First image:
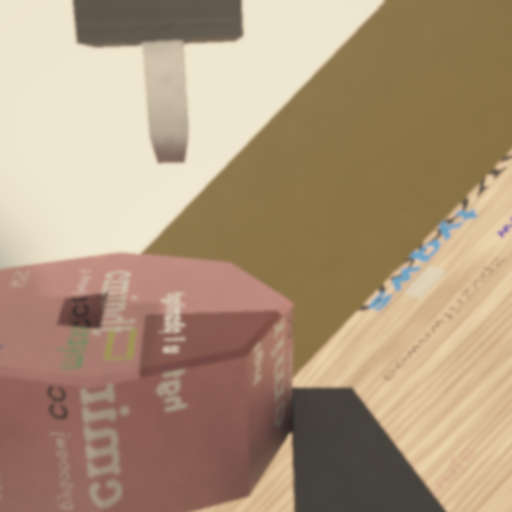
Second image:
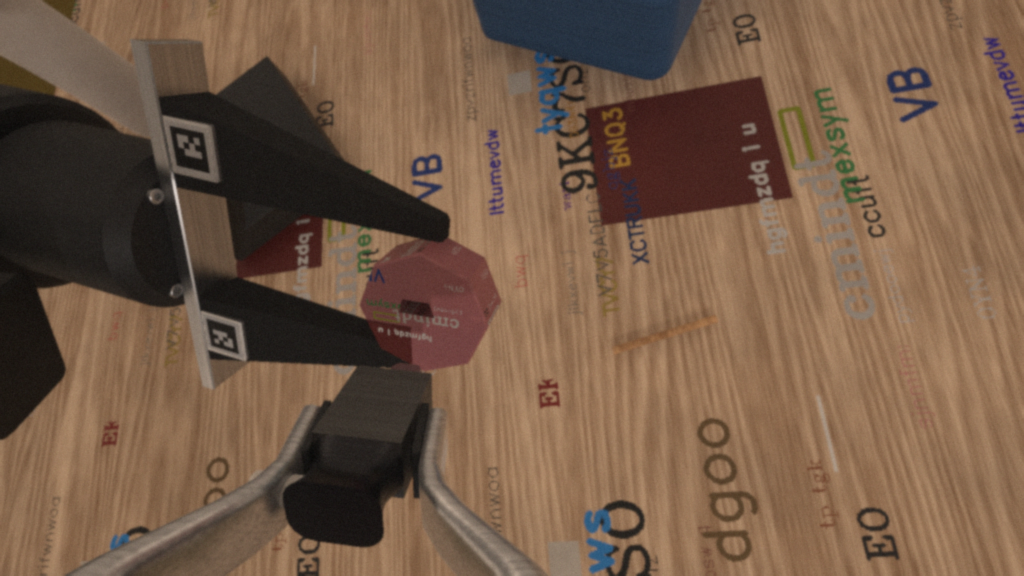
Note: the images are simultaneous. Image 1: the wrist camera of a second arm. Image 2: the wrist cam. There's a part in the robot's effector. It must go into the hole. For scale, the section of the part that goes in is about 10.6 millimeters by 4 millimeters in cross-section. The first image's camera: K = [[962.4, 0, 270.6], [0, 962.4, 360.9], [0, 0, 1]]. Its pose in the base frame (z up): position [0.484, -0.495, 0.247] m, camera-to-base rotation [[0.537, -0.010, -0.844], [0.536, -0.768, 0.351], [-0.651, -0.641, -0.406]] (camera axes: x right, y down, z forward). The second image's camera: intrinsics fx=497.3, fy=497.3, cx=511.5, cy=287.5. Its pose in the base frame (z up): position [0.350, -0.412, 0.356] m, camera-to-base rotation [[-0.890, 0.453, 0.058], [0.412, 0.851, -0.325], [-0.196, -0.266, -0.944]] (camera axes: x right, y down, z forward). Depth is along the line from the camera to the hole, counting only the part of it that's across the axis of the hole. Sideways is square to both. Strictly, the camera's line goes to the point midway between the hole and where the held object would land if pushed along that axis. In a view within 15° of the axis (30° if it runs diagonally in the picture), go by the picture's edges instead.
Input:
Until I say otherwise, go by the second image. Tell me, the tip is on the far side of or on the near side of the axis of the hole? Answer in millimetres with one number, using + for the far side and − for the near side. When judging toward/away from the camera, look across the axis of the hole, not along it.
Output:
6.4
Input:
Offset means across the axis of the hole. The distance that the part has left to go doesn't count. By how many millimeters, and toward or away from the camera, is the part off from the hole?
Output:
6.4 mm away from the camera.
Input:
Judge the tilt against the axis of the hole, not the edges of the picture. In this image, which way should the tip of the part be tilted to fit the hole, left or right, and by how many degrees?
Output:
Right, 5 degrees
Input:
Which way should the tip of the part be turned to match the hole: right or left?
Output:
Right
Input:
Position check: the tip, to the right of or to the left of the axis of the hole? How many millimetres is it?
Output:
8.8 mm right
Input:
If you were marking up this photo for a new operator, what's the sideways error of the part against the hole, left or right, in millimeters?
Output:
Right, 8.8 mm
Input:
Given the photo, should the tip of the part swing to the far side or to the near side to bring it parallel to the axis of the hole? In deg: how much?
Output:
5° to the near side
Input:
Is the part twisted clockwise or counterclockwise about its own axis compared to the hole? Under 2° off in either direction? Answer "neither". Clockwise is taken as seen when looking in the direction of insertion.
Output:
neither
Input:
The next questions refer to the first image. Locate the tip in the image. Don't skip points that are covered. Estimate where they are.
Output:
(171, 160)
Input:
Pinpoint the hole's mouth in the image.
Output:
(82, 310)
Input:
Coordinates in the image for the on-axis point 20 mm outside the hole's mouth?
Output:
(66, 119)
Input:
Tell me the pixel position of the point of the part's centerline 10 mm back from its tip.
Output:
(164, 61)
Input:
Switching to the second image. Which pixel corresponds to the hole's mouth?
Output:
(415, 308)
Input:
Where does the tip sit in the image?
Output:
(409, 368)
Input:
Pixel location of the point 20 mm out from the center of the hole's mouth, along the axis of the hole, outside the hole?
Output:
(385, 344)
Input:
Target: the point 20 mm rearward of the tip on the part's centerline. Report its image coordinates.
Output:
(385, 415)
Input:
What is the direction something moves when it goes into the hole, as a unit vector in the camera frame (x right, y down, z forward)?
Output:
[0.22, -0.43, 0.87]
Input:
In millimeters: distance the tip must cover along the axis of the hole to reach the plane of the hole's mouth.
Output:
15.0 mm
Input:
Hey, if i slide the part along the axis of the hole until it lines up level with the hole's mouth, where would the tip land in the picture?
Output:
(429, 339)
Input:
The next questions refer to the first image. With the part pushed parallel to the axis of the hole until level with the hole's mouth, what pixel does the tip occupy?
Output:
(178, 295)
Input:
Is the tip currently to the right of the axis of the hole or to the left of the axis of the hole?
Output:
Right
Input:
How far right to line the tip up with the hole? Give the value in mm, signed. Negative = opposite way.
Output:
-10.4
